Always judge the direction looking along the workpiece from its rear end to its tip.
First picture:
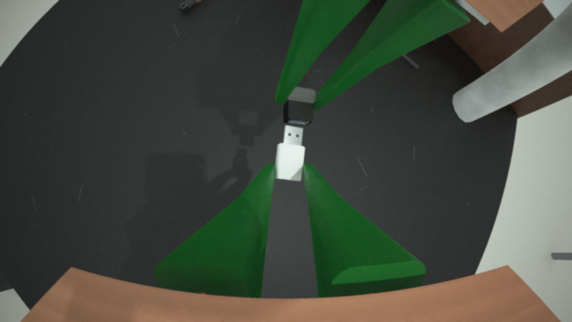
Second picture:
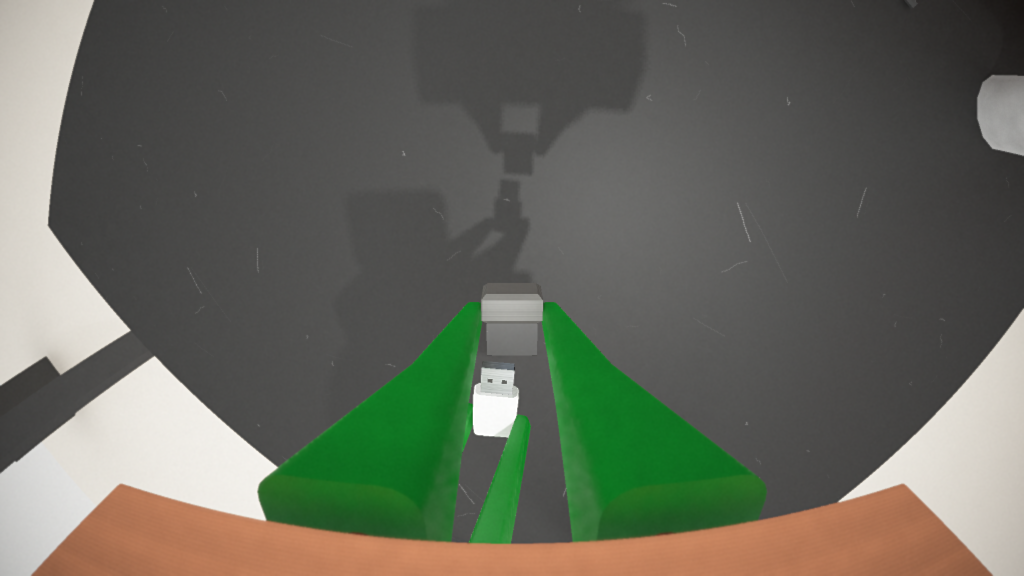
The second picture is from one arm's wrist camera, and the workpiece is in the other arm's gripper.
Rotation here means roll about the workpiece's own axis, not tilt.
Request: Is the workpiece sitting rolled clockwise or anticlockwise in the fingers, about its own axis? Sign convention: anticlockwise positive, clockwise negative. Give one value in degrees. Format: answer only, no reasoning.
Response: -18
